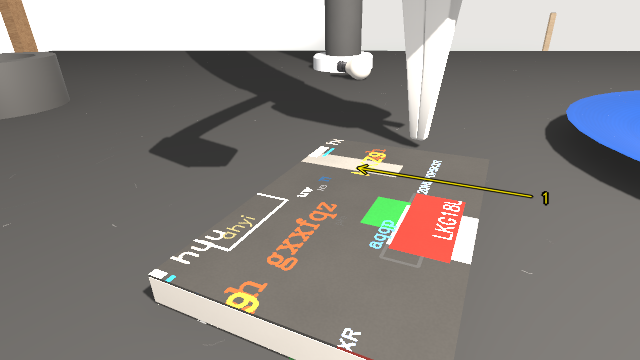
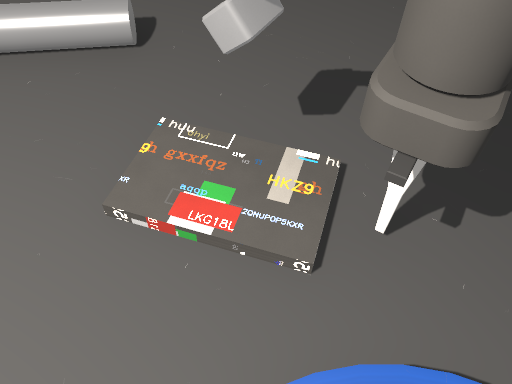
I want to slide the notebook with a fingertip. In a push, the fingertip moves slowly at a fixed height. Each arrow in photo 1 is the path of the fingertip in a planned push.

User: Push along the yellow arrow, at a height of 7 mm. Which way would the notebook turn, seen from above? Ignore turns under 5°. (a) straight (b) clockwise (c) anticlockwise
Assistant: c
